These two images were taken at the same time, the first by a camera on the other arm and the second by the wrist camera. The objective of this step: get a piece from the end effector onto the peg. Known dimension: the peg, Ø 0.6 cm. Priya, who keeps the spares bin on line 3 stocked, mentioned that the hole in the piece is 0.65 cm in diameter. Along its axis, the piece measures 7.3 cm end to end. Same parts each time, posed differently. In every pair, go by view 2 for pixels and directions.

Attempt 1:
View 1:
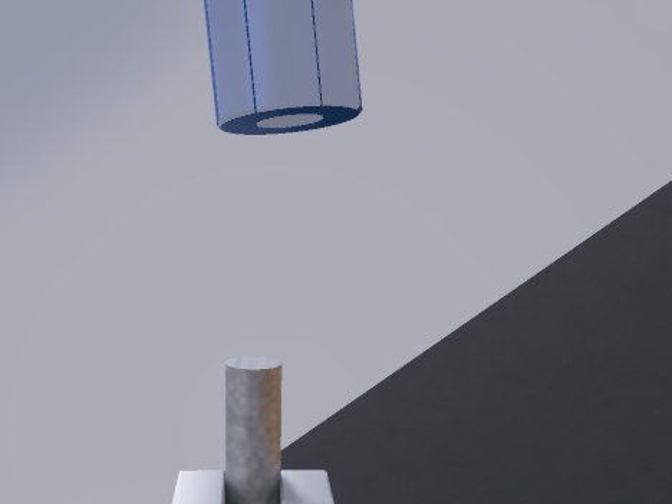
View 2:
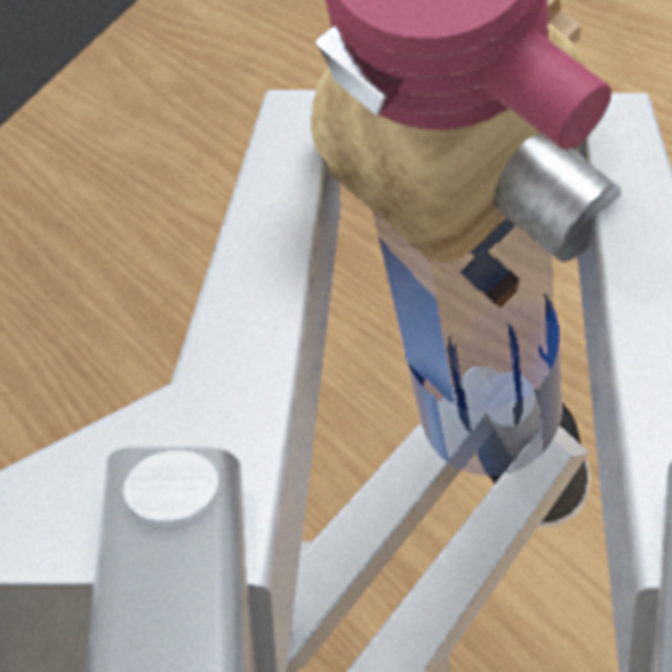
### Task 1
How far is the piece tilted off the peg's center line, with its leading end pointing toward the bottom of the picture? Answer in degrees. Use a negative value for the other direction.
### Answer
12

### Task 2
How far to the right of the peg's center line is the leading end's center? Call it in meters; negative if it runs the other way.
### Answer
0.000

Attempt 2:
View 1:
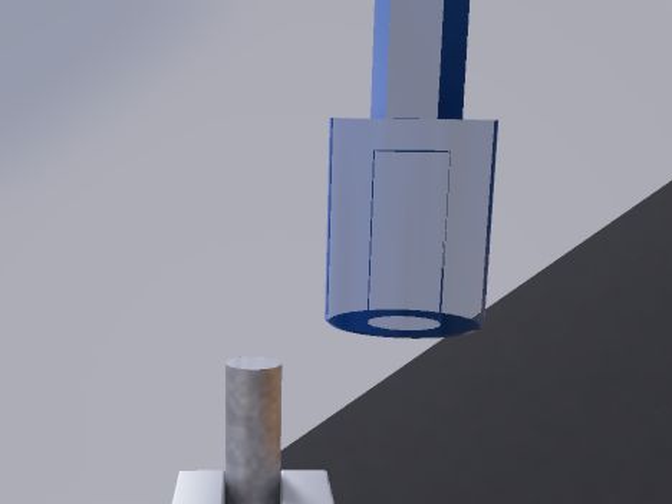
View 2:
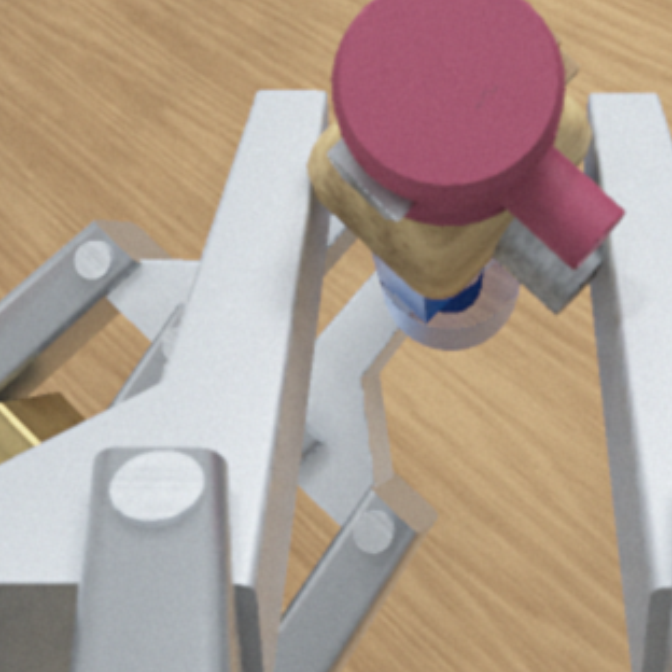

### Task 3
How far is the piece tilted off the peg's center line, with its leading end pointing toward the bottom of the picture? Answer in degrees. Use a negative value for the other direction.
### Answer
0

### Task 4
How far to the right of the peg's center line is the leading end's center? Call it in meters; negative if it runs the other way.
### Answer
-0.001

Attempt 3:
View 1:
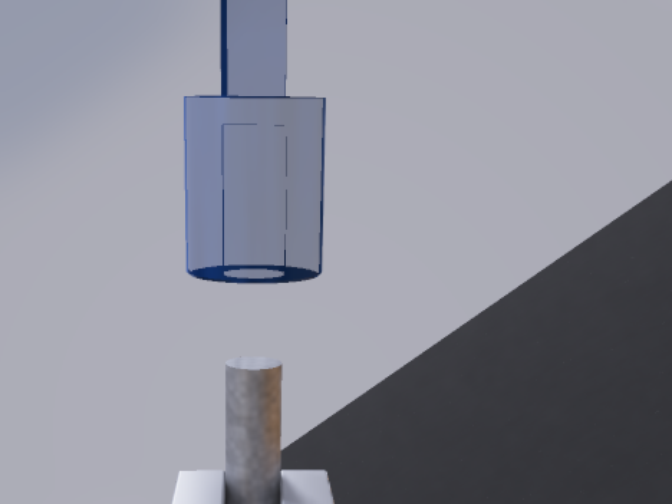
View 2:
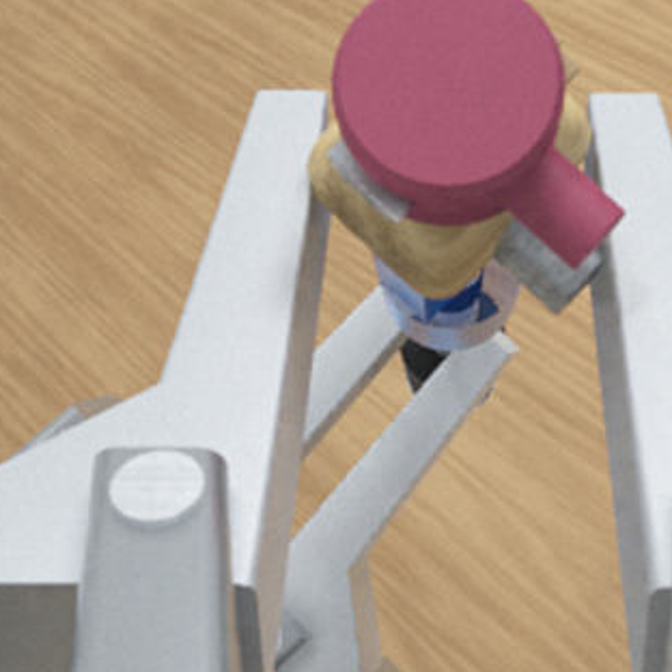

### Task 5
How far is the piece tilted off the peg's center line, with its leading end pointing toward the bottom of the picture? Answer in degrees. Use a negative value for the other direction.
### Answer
0

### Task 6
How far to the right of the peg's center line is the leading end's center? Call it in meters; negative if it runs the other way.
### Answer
0.000

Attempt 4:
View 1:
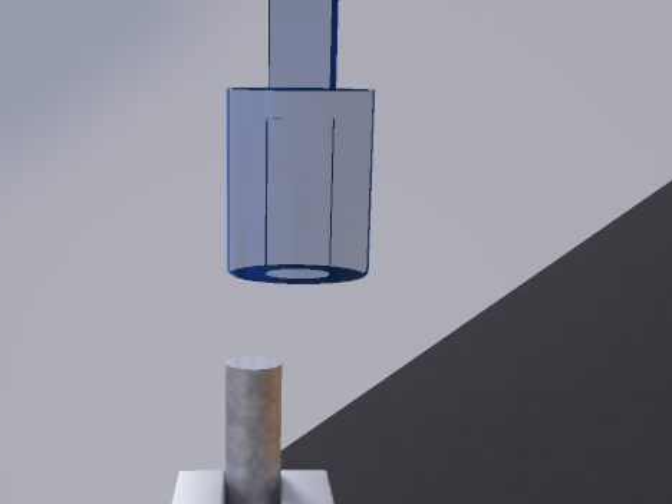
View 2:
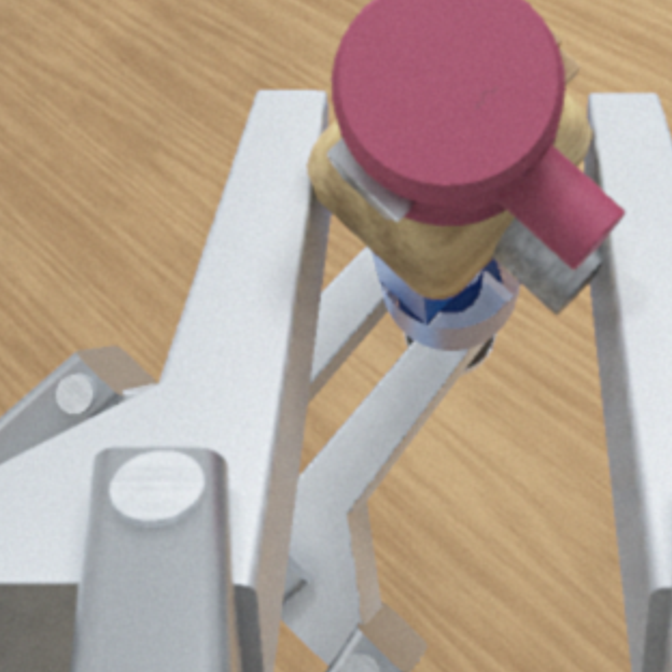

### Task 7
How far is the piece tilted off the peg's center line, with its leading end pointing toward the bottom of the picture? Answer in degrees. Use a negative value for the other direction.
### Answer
0

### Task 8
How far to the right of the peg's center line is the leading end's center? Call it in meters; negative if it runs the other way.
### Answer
0.000

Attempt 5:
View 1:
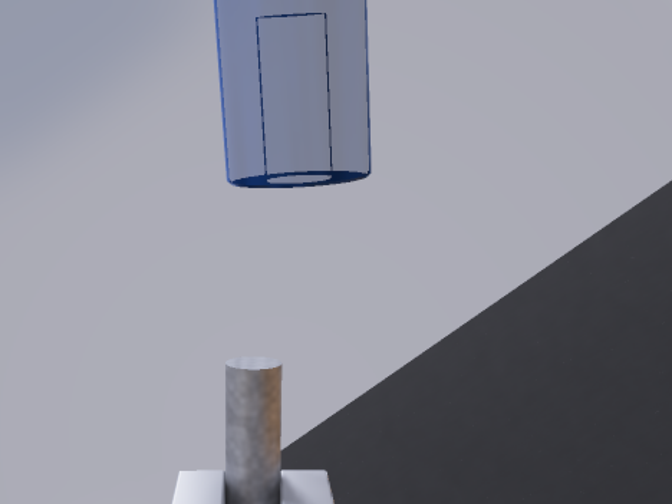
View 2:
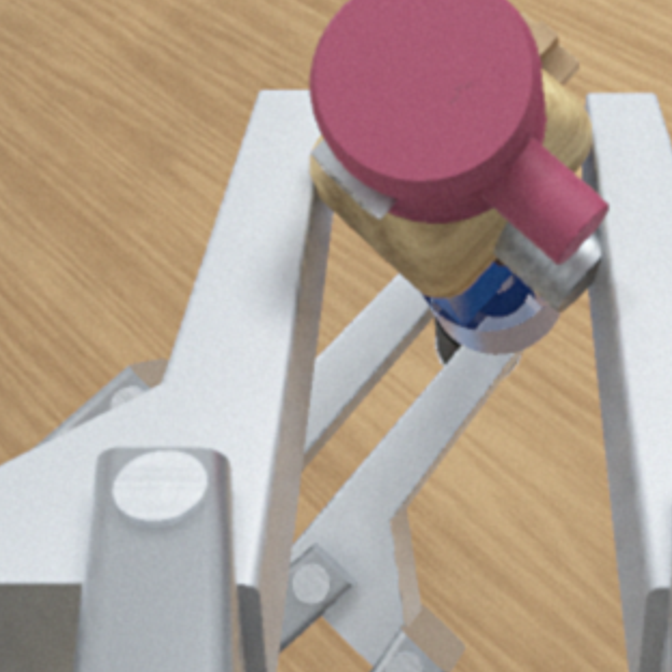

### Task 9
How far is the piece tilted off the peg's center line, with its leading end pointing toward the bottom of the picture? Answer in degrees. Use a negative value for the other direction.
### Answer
1

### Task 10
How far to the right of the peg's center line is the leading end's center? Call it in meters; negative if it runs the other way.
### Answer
0.000

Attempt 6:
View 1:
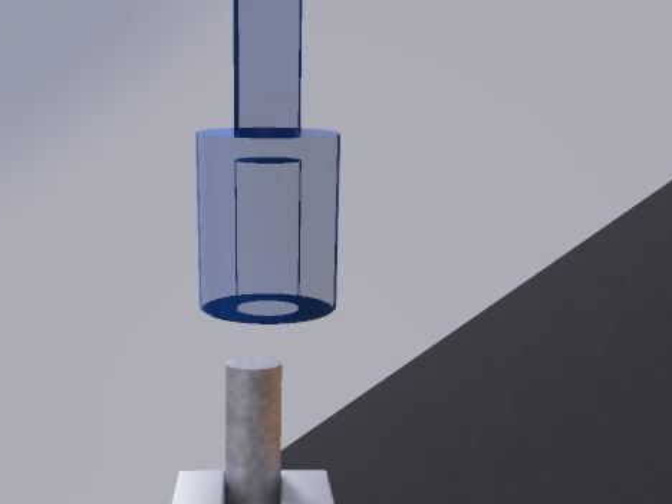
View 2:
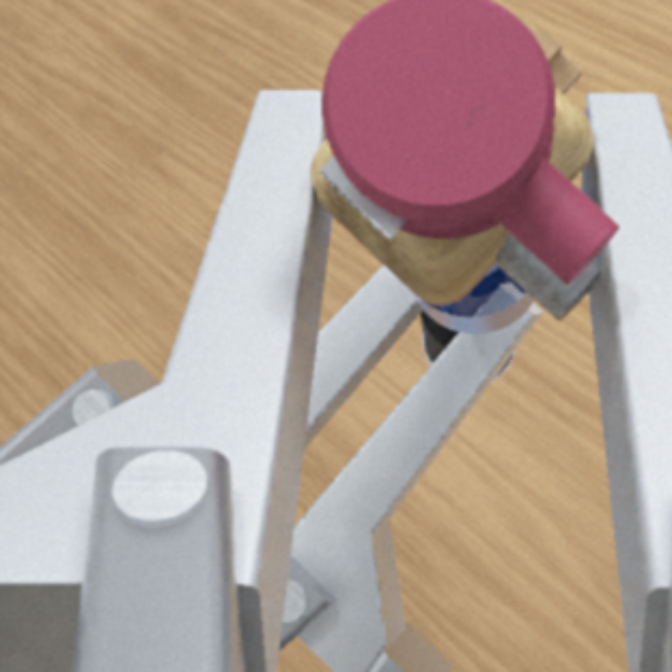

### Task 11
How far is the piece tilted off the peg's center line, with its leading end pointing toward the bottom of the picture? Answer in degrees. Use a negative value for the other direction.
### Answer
-2

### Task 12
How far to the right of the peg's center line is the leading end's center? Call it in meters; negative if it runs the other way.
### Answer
0.000
